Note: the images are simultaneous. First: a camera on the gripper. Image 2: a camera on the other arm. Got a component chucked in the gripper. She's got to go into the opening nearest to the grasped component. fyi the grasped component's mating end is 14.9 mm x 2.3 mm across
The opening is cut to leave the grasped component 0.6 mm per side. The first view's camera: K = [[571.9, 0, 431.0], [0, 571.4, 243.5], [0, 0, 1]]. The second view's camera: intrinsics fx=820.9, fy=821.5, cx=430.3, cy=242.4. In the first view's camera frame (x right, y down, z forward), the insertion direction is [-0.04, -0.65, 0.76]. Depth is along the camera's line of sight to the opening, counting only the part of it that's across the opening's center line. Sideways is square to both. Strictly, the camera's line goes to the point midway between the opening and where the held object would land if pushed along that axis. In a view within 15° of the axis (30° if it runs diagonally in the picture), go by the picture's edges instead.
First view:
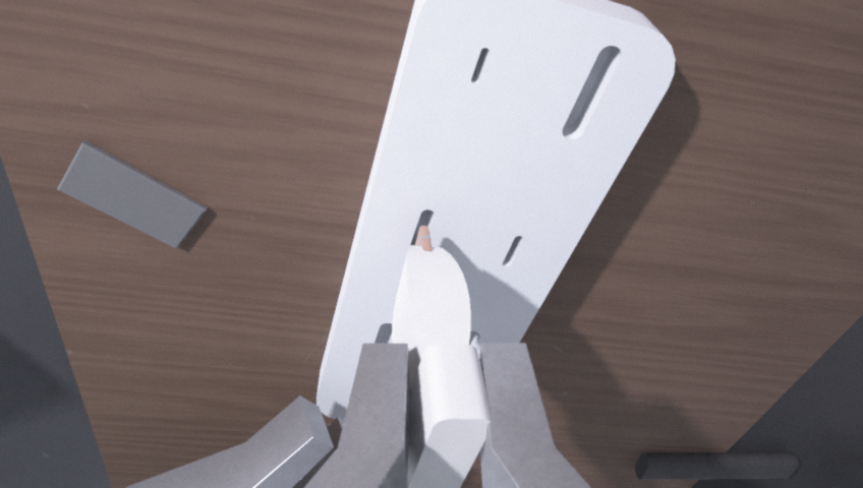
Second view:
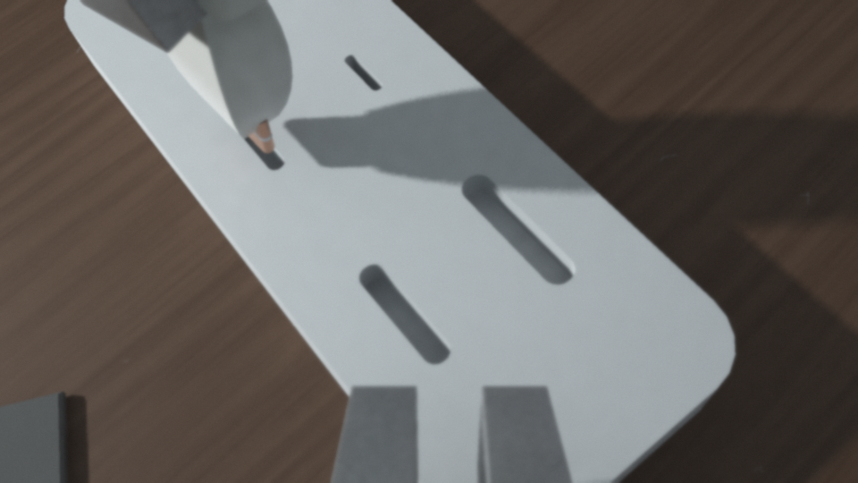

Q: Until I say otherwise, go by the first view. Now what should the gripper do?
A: Swing the component's back end 4 degrees left and 3 degrees to the near side, pivoting on its leading end. Turn it 4 degrees clockwise, as seen from its back end. Move the component 1 mm right. Then slide it straight in.

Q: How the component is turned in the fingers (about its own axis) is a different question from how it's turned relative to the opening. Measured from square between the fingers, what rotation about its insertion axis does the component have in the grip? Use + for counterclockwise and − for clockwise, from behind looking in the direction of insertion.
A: -12°

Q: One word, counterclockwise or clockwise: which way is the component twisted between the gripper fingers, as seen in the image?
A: clockwise
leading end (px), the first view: [419, 246]
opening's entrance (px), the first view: [421, 233]
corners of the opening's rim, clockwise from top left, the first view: [422, 208], [436, 211], [419, 257], [406, 254]
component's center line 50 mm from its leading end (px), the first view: [442, 425]
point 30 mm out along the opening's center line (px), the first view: [424, 320]
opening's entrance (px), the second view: [257, 141]
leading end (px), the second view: [249, 129]
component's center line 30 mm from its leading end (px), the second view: [212, 13]
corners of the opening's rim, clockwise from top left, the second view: [228, 121], [244, 111], [287, 162], [272, 173]
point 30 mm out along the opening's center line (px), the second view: [210, 36]
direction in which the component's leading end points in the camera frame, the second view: [0.00, 0.49, 0.87]
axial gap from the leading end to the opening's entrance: 5 mm
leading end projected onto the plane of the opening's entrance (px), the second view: [256, 144]
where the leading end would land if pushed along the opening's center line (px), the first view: [418, 234]

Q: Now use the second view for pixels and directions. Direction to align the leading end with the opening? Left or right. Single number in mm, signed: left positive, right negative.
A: -1
